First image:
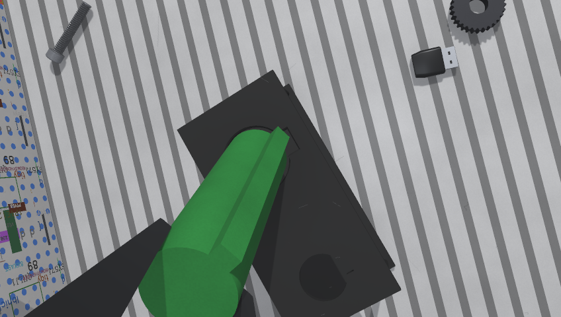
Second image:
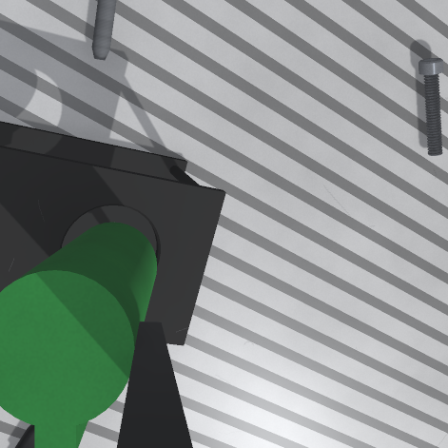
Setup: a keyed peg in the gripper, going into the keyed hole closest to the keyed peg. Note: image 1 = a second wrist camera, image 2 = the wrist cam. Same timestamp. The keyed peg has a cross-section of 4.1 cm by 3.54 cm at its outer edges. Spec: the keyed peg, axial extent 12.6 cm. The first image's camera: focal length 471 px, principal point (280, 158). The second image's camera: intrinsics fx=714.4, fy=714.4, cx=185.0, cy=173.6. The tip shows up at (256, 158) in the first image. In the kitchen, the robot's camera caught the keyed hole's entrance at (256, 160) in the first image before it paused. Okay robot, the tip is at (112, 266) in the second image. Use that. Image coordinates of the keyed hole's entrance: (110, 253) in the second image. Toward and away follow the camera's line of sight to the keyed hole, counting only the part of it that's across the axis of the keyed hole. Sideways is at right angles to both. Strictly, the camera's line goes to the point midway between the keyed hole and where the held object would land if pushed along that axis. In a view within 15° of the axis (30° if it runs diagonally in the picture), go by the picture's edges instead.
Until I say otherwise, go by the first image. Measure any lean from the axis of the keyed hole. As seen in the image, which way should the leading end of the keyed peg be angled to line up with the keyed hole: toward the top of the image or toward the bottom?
bottom
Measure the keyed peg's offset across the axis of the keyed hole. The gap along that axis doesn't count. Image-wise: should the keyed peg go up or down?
Down
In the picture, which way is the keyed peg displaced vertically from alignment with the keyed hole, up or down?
Up
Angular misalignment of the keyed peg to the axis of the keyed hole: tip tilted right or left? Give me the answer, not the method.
left
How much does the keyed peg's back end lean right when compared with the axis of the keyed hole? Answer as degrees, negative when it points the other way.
2
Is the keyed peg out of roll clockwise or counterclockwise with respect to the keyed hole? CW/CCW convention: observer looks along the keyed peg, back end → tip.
counterclockwise
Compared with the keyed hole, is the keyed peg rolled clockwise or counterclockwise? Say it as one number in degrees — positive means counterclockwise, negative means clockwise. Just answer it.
13
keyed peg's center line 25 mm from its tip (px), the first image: (248, 174)
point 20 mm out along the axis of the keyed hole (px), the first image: (247, 160)
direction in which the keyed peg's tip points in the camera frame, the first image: [0.14, -0.36, 0.92]
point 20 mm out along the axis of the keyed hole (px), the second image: (120, 271)
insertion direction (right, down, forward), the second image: [-0.28, -0.24, 0.93]
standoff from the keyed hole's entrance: 7.7 mm
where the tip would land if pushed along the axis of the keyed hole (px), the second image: (109, 259)
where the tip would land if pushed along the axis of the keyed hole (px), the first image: (259, 158)
